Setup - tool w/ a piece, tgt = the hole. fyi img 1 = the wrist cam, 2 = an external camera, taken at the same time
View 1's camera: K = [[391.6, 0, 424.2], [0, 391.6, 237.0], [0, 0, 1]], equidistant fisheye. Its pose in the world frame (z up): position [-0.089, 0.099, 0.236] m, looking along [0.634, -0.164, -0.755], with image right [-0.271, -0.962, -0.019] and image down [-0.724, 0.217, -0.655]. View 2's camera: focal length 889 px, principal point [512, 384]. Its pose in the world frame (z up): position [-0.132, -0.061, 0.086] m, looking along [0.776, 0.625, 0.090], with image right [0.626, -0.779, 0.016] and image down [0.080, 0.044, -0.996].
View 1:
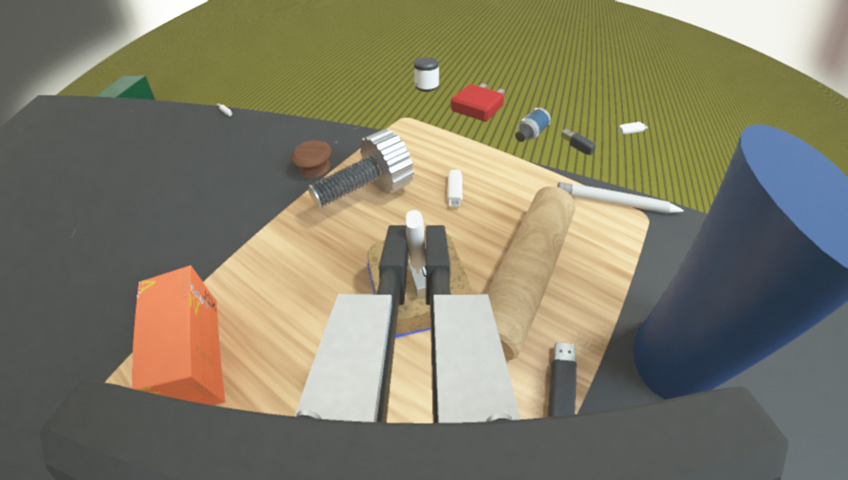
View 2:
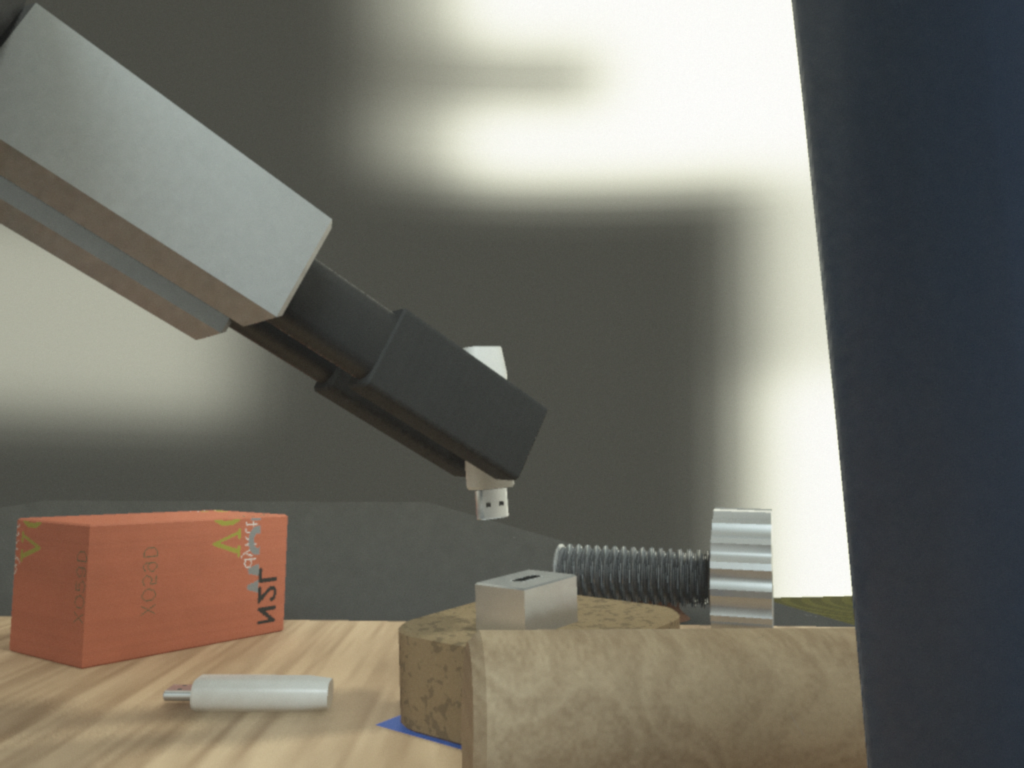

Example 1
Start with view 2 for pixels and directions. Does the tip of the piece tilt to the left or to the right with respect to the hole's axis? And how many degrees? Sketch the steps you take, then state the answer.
Tip at [492, 518]
30 mm back along its center line: [484, 389]
If it were straight, that would be at [489, 389]
The difference has a component of 5.2 px to the left
At about 4.28 px/mm, that's 5.2 / 4.28 = 1.2 mm
Its back end leans asin(1.2 / 30) = 2° that way, so its tip points to the right
Final answer: Right, 2 degrees
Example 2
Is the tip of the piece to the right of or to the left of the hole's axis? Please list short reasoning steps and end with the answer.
Tip at [492, 518], hole at [526, 578]
Gap along the axis ≈ 14.3 mm
Pushed straight in, it lands at [494, 580]
Its miss has a component of 32.0 px to the left
Scale that way ≈ 4.31 px/mm
Offset = 32.0 / 4.31 = 7.4 mm
Final answer: Left
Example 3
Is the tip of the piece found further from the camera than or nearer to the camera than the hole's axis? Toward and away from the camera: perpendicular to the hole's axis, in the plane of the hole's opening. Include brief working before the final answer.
View 2: tip at [492, 518], hole at [526, 578]
View 1: tip at [418, 267], hole at [424, 270]
Let g be the gap along the axis, d the offset away from view 2's camera, and s the offset to the right in view 2
s ≈ -7.4 mm
In view 2 it looks 13.8 mm out along the axis: 0.98 g + 0.18 d = 13.8
In view 1 it looks -3.0 mm across the axis (right is positive): -0.82 d + 0.57 s = -3.0
Solving: g = 14.4 mm, d = -1.5 mm
Final answer: Nearer
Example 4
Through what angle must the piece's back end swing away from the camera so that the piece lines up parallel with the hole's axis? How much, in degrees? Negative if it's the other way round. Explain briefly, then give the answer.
If it were straight, the piece would be seen about 83° from end-on
It's seen about 85° from end-on
Its back end leans 85 - 83 = 2° further from the camera, so its tip points nearer to the camera
Final answer: -2
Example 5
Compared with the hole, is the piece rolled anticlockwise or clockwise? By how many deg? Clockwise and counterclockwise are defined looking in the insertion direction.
Clockwise, 16 degrees
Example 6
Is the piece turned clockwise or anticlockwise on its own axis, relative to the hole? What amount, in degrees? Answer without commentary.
Clockwise, 16 degrees
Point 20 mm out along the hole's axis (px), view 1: [424, 250]
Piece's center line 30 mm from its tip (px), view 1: [415, 232]
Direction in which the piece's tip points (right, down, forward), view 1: [0.04, 0.59, 0.81]
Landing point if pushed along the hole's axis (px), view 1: [419, 281]
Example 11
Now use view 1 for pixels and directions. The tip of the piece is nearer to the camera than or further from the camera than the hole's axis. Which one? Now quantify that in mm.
Nearer, 6.9 mm
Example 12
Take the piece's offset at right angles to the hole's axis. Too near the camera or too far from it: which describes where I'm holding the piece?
Too near the camera.
